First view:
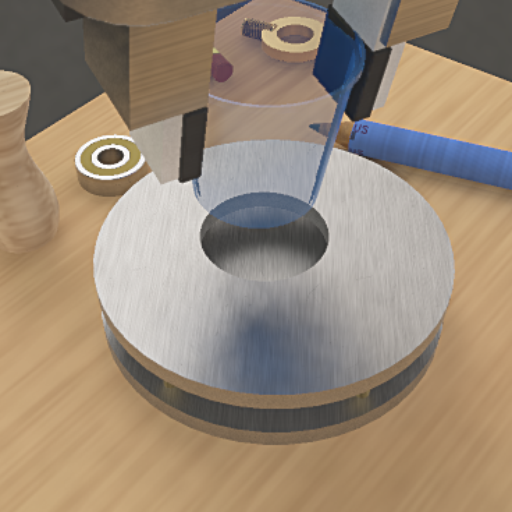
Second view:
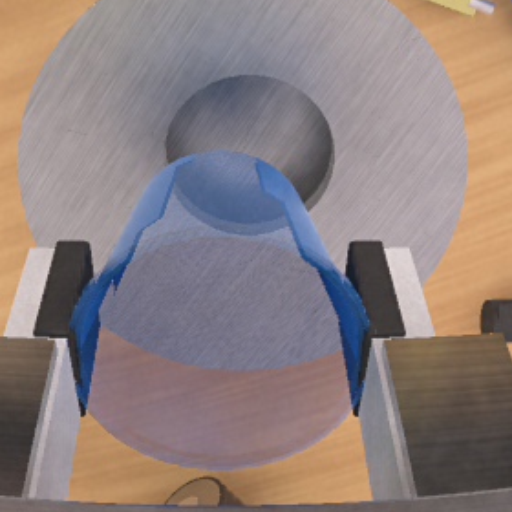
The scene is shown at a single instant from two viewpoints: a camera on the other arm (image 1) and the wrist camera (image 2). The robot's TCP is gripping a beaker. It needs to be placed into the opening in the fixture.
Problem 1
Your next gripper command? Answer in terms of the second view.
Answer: Tilt the beaker's tail end 3° to the near side, pivoting on its leading end. Shift the beaker 7 mm right and 6 mm to the near side. Then slide it straight in.
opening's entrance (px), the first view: [264, 234]
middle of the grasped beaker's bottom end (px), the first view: [255, 183]
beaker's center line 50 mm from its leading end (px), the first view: [264, 48]
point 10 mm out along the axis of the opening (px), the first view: [264, 213]
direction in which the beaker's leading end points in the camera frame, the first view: [0.00, 0.66, 0.75]
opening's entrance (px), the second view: [249, 158]
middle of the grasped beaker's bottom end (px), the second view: [219, 229]
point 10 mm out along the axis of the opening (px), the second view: [249, 171]
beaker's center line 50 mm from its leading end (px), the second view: [219, 362]
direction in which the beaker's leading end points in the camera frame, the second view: [0.00, -0.34, 0.94]
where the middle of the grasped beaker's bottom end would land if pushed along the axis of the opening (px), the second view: [221, 179]
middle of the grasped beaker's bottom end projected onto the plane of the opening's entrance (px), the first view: [255, 252]
